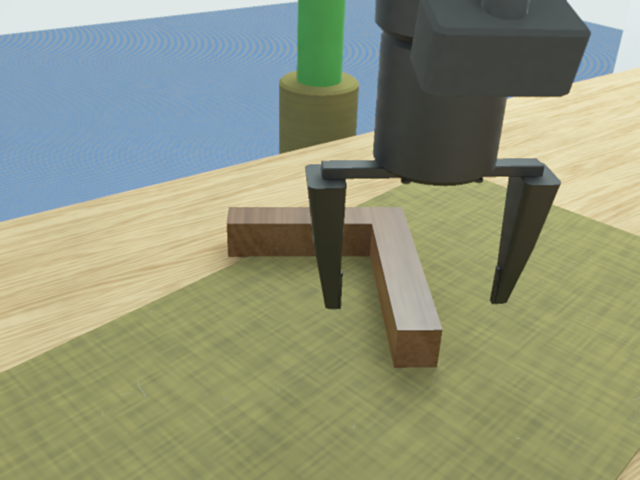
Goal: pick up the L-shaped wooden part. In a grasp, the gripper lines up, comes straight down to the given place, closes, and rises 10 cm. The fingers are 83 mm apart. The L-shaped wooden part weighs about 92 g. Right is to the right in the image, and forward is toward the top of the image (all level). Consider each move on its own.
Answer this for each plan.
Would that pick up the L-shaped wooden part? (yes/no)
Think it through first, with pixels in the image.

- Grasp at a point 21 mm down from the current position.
Open fingertips: (339, 338) and (484, 333)
Their height above the table: 13 mm
Way in: clear.
The fingers overlap it by 13 mm from their tips.
Width at the pads: 23 mm
Once gripped, the pads press on it head-on.
Weight: about 92 g
Center of mass: (355, 257), 87 mm horizontally from the middle of where it's gripped
The pads can hold that.
Answer: yes

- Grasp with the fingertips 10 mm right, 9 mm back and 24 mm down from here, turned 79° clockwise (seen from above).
Open fingertips: (403, 307) and (465, 401)
Their height above the table: 10 mm
Way in: a finger hits the L-shaped wooden part at (402, 285).
Answer: no
